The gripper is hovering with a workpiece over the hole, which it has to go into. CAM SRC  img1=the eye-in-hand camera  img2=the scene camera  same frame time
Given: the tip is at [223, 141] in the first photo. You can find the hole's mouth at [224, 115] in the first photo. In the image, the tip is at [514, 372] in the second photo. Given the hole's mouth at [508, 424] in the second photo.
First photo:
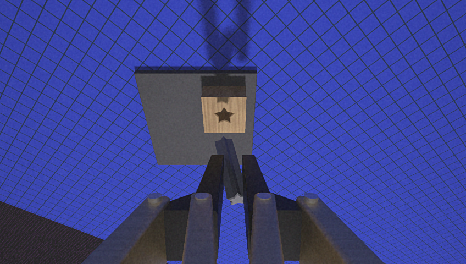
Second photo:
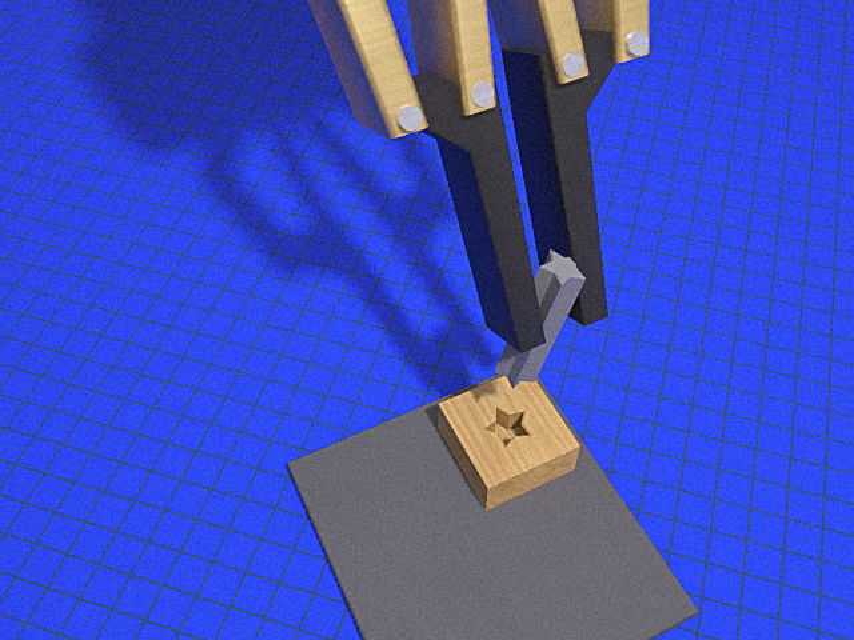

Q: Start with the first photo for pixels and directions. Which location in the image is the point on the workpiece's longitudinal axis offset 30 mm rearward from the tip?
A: [233, 183]
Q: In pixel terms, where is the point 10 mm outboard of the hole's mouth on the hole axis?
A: [223, 125]
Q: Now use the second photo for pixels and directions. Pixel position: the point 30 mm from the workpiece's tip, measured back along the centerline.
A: [550, 295]
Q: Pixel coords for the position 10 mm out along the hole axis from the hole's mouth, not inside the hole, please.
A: [510, 405]
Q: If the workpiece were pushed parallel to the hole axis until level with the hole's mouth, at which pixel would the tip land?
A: [508, 424]
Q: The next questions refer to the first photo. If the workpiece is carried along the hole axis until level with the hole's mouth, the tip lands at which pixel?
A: [224, 115]
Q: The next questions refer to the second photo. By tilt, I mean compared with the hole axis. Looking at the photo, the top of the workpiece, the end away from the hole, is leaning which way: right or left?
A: right
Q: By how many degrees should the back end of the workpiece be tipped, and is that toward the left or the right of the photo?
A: 11°, toward the left.
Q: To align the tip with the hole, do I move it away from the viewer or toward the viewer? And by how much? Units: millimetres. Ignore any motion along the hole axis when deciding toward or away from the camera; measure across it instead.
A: toward, 0.1 mm
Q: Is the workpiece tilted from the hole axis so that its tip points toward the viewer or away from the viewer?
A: toward
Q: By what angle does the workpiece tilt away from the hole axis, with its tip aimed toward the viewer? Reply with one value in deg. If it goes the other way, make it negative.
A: 4
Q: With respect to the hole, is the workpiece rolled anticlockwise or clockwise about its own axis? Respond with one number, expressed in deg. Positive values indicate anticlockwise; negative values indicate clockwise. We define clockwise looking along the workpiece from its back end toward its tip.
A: 0
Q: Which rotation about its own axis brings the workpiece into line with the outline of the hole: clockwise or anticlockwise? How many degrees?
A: 0 degrees
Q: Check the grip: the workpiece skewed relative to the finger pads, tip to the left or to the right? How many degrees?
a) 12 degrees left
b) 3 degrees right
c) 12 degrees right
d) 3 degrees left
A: a
